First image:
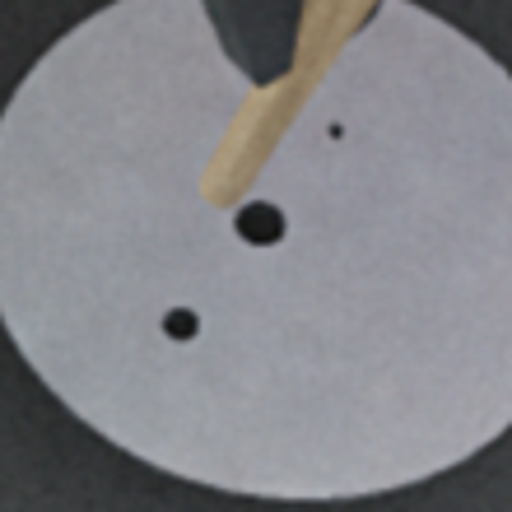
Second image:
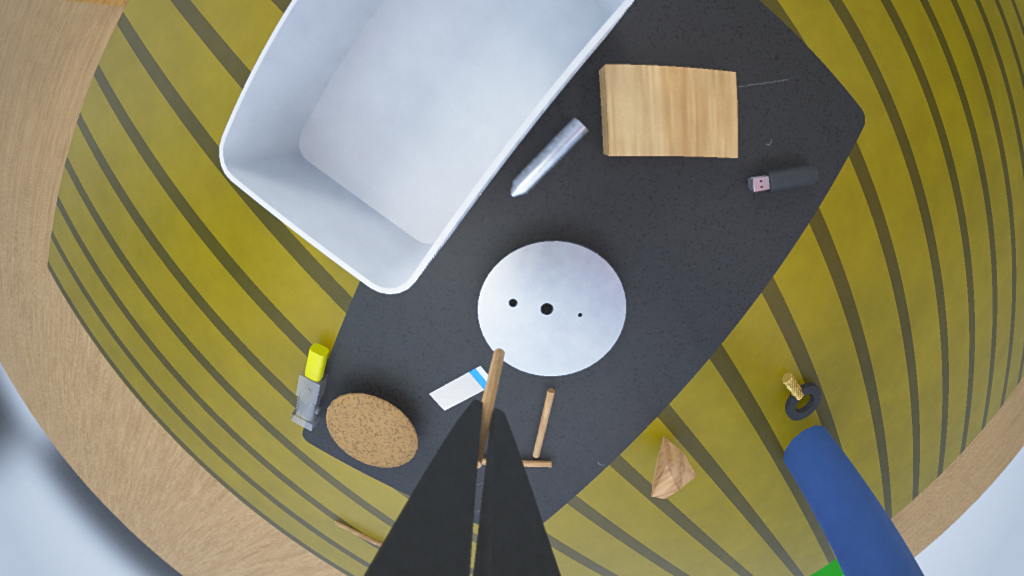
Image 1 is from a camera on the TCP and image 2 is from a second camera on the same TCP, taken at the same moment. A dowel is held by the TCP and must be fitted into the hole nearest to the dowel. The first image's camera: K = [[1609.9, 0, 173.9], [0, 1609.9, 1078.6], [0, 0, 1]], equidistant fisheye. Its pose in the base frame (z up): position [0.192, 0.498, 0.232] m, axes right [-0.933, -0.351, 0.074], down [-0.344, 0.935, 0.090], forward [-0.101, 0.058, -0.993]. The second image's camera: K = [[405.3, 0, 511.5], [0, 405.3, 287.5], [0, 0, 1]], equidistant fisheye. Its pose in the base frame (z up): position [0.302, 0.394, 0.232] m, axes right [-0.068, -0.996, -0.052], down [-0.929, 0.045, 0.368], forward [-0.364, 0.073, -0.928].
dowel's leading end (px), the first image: (222, 186)
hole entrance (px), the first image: (181, 324)
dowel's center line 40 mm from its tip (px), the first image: (312, 40)
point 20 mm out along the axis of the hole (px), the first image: (193, 269)
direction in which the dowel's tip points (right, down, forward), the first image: [-0.16, -0.20, 0.97]
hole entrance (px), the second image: (513, 302)
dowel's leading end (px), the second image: (499, 352)
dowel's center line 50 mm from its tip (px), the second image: (481, 433)
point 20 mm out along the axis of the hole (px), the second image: (511, 317)
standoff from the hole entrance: 53.6 mm
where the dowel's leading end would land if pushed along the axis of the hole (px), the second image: (506, 306)
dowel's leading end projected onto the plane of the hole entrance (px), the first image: (183, 351)
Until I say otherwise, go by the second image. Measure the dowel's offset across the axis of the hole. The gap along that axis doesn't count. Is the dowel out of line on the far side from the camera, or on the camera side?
On the far side from the camera, 2.6 mm.
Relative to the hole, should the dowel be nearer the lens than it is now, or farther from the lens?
Nearer
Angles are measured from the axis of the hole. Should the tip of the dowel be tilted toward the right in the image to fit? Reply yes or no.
no
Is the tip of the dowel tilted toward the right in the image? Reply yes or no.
yes
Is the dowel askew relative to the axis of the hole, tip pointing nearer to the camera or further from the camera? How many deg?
nearer, 7.9°
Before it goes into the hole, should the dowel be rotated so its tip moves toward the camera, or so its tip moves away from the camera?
It should be rotated so its tip moves away from the camera.
